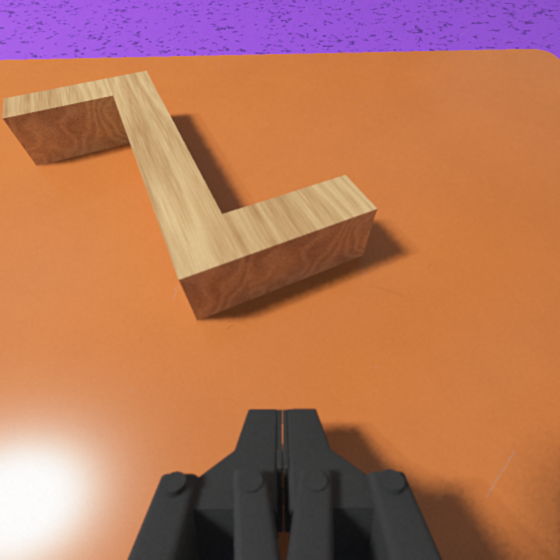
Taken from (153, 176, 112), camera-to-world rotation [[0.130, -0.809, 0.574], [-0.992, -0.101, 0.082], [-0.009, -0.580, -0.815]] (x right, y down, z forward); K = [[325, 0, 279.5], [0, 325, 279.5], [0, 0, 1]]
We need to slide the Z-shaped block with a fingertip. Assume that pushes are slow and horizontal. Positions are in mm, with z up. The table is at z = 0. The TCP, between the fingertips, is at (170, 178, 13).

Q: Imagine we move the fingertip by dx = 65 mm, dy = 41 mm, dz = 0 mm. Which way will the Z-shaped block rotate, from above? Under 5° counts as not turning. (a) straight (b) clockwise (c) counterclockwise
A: a

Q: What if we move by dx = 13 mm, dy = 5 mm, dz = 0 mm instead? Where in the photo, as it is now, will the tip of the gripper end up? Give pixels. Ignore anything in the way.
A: (272, 388)

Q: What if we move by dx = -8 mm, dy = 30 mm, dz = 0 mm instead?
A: (168, 454)
